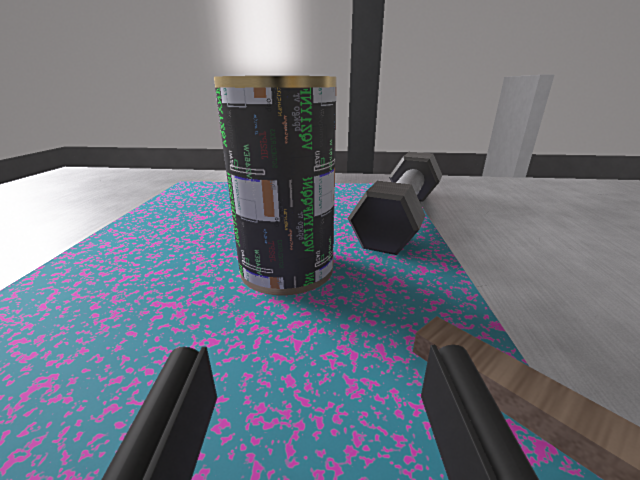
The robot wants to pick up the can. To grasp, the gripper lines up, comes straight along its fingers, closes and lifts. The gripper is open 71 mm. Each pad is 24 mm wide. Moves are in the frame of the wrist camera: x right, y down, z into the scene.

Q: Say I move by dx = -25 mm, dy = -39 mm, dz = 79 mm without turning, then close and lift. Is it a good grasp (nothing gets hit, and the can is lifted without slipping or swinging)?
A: No
